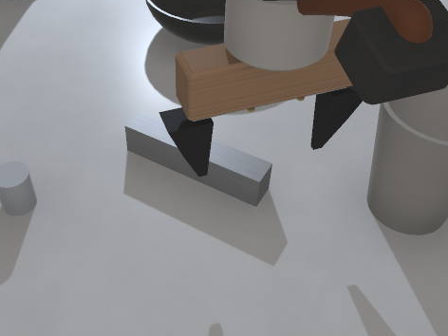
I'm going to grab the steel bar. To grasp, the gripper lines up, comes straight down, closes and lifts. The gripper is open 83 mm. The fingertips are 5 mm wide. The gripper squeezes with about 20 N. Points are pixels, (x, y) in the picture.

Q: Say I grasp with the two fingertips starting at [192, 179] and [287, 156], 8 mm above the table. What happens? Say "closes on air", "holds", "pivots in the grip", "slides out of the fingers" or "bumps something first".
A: pivots in the grip
